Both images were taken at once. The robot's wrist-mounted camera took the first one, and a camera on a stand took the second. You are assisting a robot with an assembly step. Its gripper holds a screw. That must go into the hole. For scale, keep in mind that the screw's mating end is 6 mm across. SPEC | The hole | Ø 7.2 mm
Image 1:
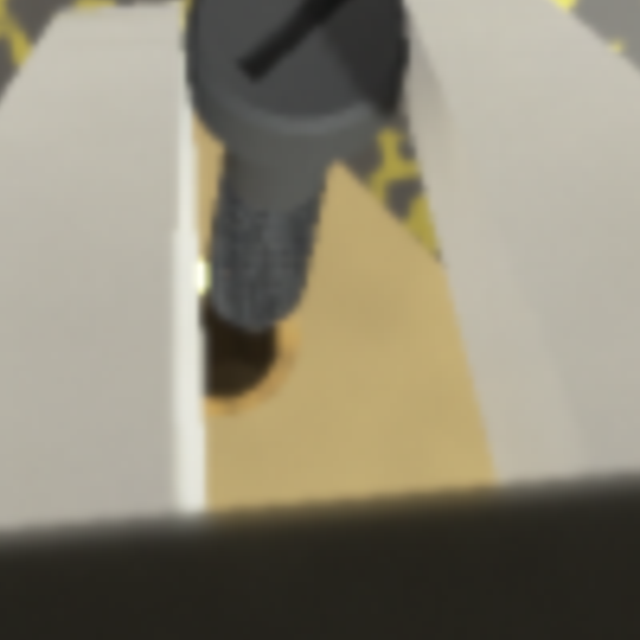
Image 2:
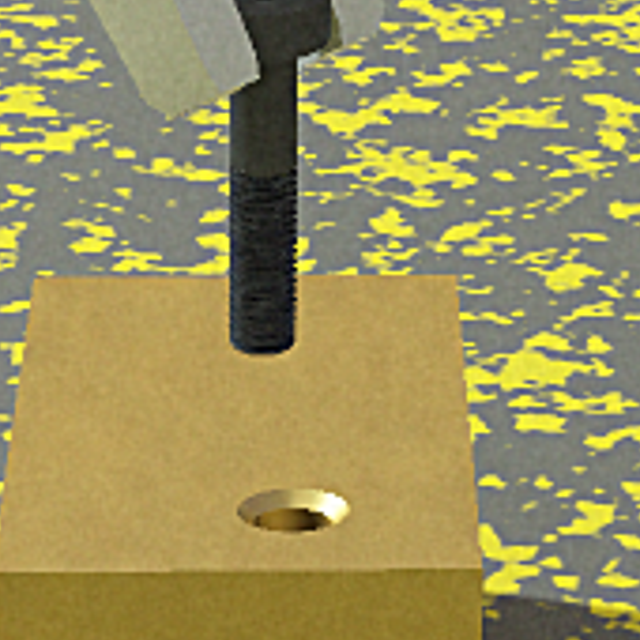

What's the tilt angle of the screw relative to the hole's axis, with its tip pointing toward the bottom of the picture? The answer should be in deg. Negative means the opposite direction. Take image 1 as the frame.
+6
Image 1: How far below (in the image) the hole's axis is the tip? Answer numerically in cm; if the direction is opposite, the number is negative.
+0.1
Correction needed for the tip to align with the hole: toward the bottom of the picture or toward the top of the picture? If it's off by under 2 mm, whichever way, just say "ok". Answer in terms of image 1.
ok
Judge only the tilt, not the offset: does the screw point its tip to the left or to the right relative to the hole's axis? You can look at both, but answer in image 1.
left
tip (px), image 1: (254, 282)
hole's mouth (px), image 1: (220, 337)
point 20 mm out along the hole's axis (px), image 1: (209, 248)
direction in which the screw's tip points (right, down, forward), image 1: [-0.07, 0.55, 0.83]
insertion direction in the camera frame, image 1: [0.02, 0.46, 0.89]
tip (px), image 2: (262, 341)
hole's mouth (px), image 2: (292, 510)
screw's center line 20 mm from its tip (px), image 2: (263, 135)
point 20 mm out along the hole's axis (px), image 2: (290, 297)
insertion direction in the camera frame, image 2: [0.00, 0.96, 0.29]
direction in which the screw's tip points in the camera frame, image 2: [-0.01, 0.91, 0.42]
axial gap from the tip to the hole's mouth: 1.6 cm
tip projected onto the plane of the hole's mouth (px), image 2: (264, 515)
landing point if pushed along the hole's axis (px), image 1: (261, 353)
